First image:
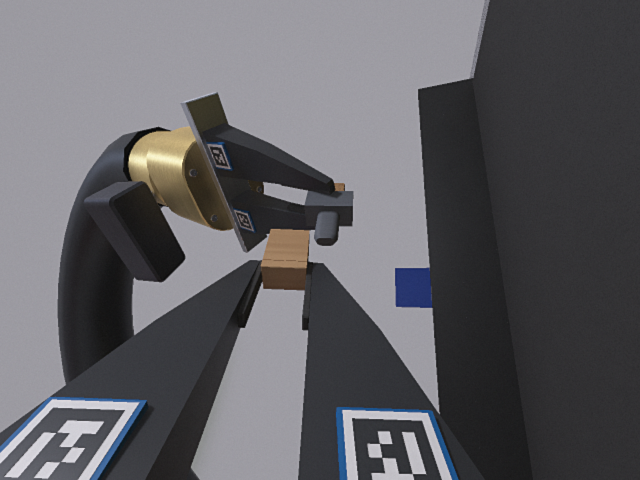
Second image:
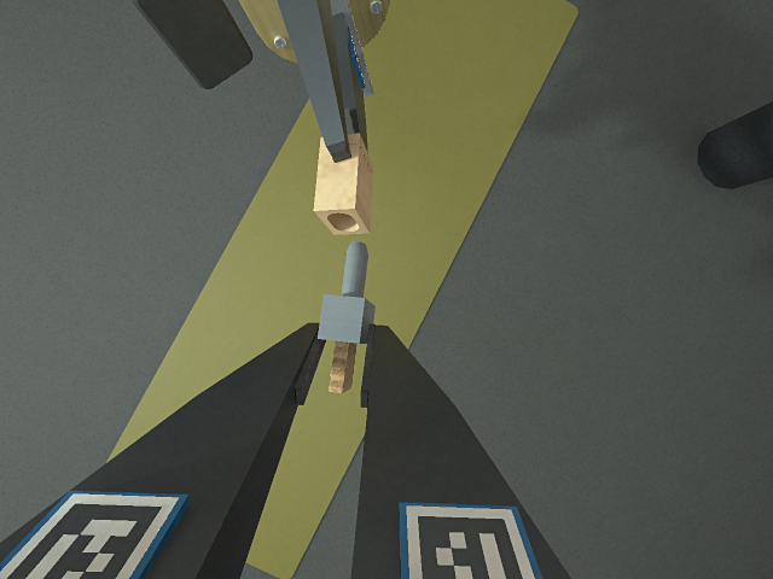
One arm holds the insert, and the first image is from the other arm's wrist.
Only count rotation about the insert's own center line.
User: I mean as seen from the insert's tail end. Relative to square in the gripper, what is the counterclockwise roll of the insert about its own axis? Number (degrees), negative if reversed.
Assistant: 6
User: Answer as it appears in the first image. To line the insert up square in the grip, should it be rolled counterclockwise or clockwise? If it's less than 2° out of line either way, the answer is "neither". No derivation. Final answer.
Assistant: counterclockwise
